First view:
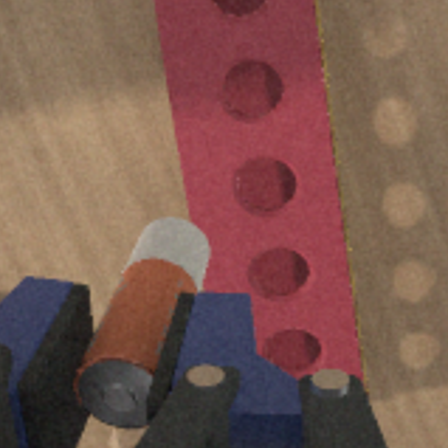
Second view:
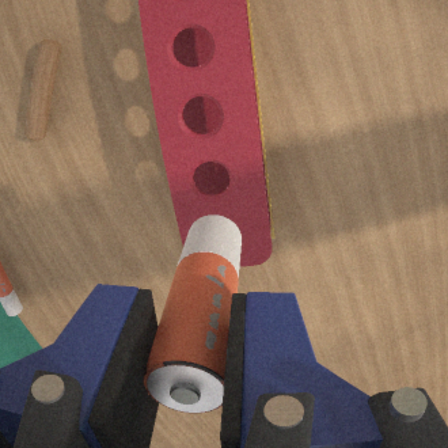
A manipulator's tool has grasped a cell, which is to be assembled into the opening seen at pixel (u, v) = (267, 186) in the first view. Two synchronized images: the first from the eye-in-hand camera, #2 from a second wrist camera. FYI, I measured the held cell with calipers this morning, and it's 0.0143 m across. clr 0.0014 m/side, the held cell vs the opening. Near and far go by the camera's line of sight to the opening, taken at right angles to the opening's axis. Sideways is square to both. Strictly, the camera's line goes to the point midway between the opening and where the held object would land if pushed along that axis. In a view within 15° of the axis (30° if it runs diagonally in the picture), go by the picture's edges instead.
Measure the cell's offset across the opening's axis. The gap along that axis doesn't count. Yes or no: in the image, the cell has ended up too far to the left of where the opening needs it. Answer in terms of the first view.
Yes
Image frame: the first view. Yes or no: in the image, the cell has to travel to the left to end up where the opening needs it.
No
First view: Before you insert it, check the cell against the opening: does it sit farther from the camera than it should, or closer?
Closer
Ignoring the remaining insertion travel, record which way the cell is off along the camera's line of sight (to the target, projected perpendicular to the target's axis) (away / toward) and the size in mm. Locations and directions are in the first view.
Toward, 12.5 mm
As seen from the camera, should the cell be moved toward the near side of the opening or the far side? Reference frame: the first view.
far
